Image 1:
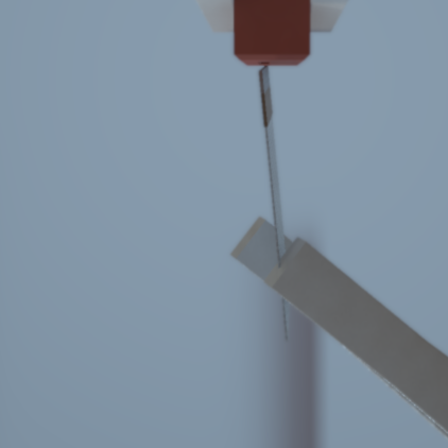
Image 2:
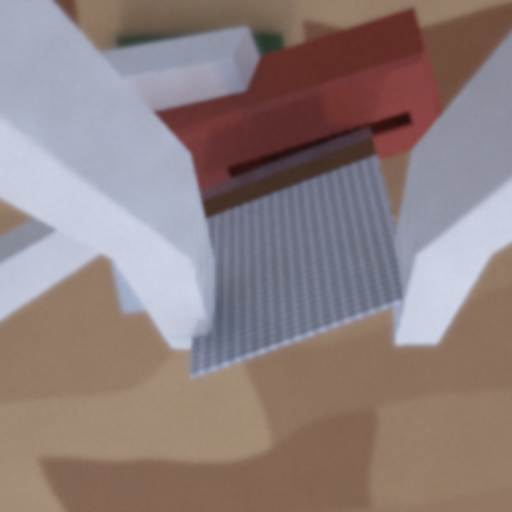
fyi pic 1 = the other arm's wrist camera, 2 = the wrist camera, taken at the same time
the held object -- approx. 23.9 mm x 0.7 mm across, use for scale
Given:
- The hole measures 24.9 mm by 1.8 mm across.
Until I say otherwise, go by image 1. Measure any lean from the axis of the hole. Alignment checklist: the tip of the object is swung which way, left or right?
left
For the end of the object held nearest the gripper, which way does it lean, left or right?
right
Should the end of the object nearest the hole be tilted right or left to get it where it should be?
right
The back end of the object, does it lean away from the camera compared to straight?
Yes
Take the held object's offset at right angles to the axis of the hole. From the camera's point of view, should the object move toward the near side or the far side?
Toward the far side.
